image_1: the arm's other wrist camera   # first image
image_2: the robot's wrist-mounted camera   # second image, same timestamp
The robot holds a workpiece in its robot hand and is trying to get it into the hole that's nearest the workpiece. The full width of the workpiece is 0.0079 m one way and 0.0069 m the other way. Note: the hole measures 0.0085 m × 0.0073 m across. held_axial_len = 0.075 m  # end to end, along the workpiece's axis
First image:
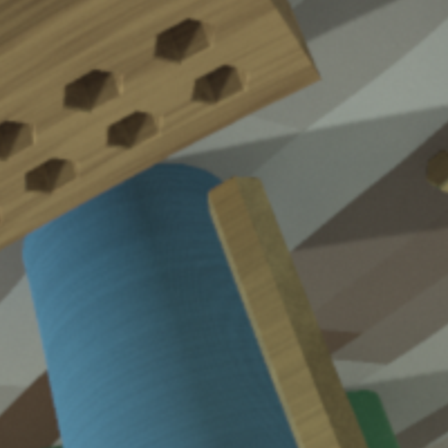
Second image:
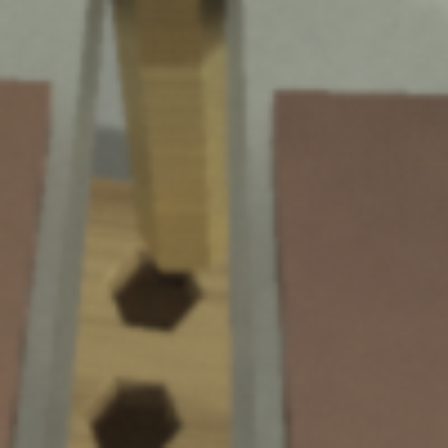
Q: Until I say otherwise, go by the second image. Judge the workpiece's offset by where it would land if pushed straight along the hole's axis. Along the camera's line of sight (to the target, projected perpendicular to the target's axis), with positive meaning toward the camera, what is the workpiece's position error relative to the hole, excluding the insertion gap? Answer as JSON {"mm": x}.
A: {"mm": 0.9}

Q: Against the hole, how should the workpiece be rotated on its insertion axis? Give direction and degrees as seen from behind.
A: Clockwise 7°

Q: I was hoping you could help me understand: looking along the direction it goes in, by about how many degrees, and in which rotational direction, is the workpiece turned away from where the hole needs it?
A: 7° counterclockwise

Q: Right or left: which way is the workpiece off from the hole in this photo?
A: It's off to the right.

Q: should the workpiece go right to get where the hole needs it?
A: no

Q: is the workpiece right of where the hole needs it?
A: yes
